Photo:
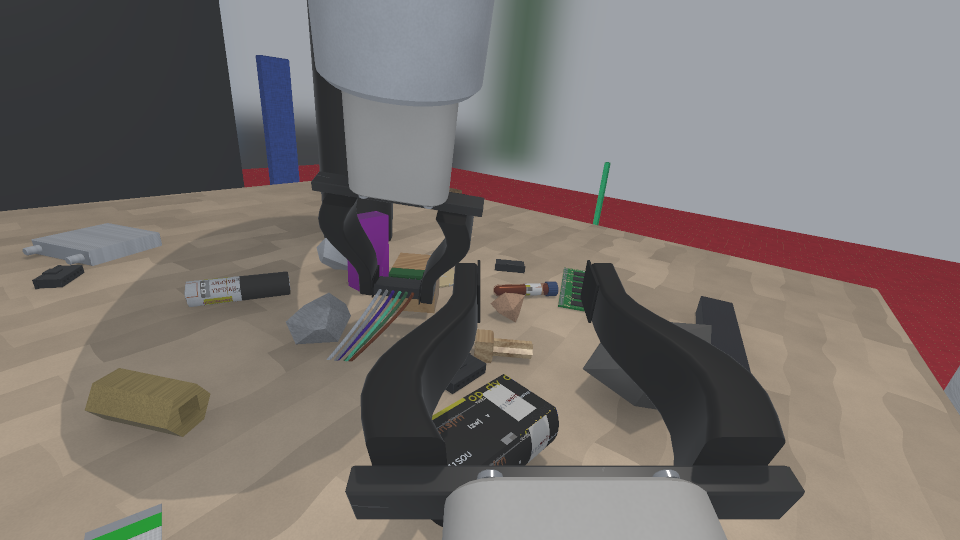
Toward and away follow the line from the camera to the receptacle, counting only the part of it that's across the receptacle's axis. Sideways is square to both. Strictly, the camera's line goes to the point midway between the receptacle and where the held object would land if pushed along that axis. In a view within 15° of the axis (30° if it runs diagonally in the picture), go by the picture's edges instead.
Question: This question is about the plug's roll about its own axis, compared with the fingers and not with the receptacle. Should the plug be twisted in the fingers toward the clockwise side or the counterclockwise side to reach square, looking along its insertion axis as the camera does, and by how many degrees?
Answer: the clockwise side, 3 degrees

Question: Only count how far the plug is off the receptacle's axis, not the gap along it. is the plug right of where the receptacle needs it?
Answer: no

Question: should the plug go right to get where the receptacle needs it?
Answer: yes

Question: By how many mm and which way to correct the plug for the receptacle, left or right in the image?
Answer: 6 mm right

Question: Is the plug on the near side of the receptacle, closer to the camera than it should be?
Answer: Yes

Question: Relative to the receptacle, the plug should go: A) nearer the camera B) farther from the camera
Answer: B
